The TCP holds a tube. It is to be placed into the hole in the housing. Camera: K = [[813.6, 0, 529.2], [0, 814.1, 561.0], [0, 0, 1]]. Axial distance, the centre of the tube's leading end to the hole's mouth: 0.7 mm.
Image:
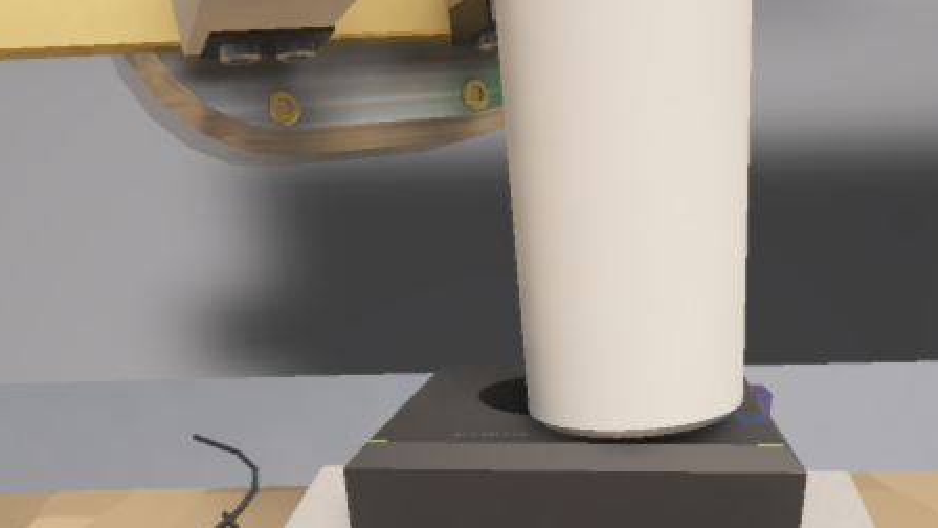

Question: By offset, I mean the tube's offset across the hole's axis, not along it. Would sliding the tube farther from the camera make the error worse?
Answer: No
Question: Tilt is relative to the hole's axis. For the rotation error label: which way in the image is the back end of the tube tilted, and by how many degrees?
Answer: Left, 4°
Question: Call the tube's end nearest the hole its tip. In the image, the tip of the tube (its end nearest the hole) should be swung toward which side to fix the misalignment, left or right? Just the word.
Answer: left
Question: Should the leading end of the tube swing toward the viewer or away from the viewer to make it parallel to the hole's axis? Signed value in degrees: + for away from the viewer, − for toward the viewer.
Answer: +1
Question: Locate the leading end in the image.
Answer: (634, 411)
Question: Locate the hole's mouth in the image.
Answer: (573, 392)
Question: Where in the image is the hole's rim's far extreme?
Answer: (576, 372)
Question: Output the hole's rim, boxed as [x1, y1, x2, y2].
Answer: [477, 373, 669, 417]
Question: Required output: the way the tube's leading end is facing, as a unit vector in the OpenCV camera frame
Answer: [0.08, 0.91, 0.40]
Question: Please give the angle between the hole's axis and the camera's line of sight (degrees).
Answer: 77°
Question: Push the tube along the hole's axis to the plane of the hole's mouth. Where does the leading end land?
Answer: (634, 418)
